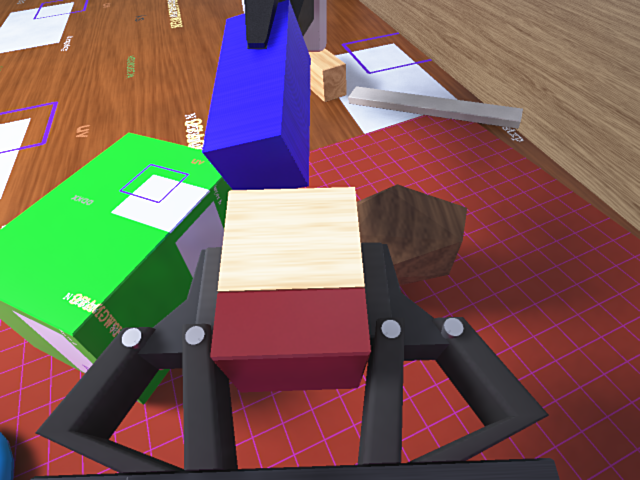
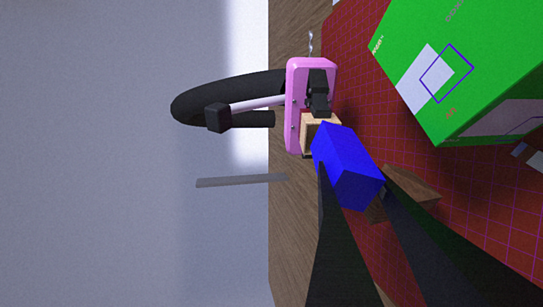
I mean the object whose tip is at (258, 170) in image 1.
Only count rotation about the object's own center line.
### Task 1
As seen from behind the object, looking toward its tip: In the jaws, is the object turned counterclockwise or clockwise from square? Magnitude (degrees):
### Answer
clockwise, 17°
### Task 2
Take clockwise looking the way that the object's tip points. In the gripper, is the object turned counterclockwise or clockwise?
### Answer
clockwise
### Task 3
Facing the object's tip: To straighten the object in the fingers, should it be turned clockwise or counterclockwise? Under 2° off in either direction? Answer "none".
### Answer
clockwise
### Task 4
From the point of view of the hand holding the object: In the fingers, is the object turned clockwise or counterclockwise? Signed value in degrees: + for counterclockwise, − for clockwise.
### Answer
-17
